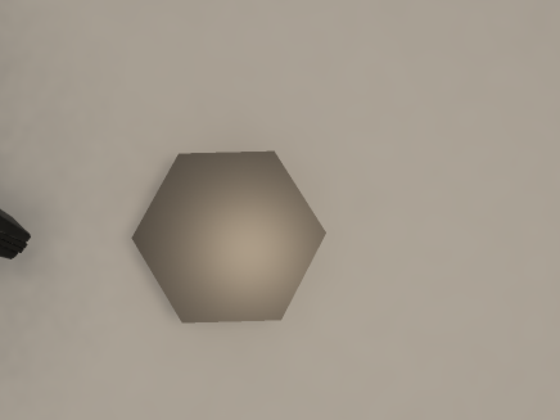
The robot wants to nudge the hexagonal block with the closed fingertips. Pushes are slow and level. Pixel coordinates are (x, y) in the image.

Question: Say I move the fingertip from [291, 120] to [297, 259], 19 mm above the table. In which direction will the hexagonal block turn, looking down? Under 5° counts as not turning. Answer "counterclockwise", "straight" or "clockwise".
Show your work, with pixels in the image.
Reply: In the image, it goes mostly down.
The center of mass is at [227, 236].
The push's line passes right of the center of mass.
Pushing down, right of the center of mass, turns it clockwise.
Answer: clockwise
